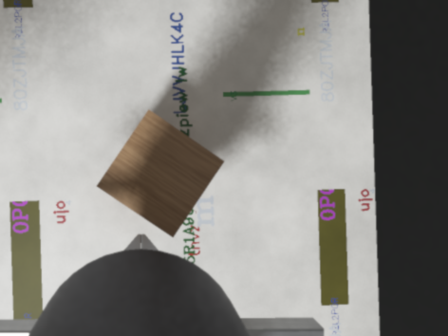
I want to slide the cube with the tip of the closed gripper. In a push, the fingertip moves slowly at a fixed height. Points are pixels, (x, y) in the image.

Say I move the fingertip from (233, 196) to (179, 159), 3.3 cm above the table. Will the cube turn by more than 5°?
Yes.
